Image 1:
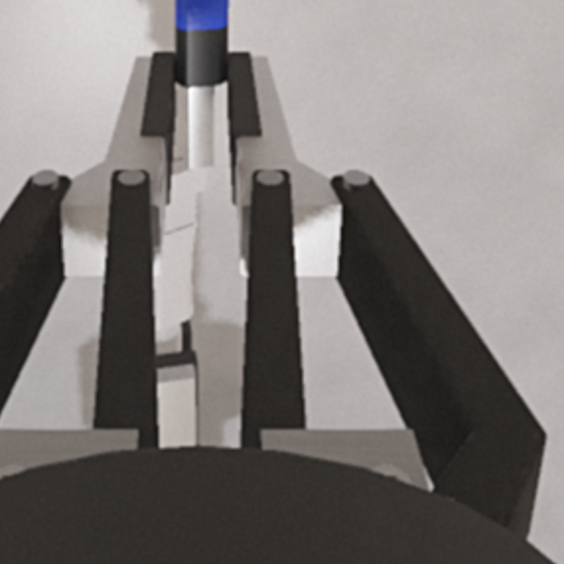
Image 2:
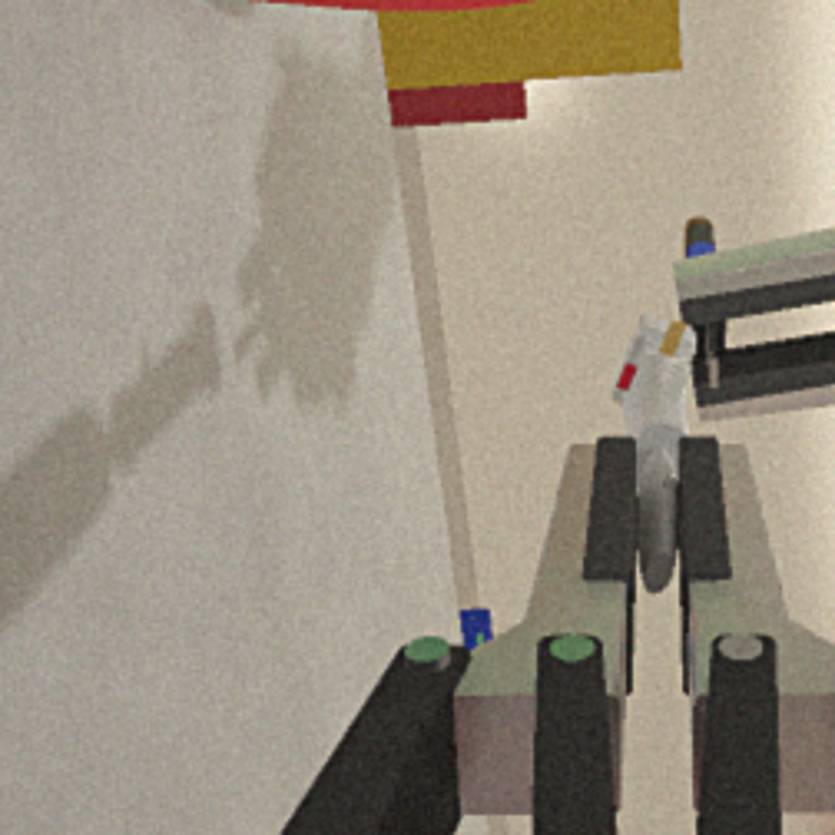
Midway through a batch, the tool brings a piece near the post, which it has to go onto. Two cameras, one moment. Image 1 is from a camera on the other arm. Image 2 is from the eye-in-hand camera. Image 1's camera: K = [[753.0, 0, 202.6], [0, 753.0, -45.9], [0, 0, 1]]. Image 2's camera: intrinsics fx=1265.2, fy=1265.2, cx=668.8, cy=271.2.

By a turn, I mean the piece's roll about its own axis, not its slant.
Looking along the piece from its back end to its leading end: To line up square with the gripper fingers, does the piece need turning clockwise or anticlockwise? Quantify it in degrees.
anticlockwise, 22°
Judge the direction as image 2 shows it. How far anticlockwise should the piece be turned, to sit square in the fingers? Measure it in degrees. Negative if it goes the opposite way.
22
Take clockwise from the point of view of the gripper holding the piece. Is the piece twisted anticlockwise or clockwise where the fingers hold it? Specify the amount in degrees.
clockwise, 22°
